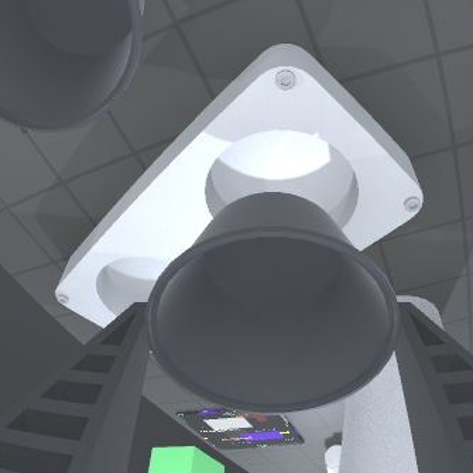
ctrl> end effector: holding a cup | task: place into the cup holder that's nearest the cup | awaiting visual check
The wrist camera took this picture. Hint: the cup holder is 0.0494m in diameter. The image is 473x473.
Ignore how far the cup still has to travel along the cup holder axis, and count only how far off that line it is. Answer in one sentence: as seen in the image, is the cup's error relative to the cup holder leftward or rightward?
Its error is leftward.

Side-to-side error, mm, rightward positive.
-2.3 mm

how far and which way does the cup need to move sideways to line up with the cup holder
2.3 mm right

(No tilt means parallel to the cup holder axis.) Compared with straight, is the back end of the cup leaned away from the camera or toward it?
Toward the camera

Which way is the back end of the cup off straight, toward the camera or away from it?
Toward the camera, by 11°.

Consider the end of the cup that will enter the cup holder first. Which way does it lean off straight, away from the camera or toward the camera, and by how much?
Away from the camera, 11°

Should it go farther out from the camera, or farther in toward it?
Farther in toward the camera, 4.2 mm.
